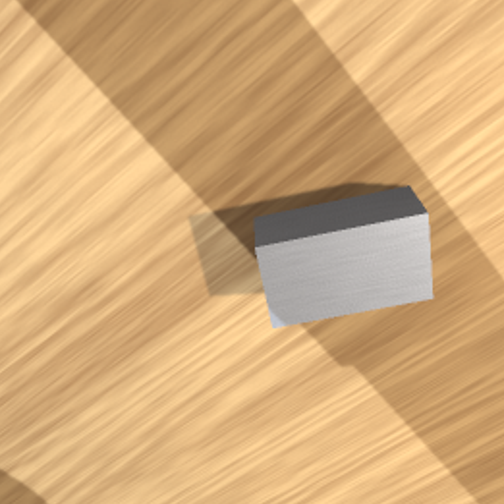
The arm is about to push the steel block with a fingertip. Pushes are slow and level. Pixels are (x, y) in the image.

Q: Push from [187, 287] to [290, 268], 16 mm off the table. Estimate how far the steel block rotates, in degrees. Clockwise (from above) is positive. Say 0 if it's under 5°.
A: 0

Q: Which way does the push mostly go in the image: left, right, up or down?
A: right
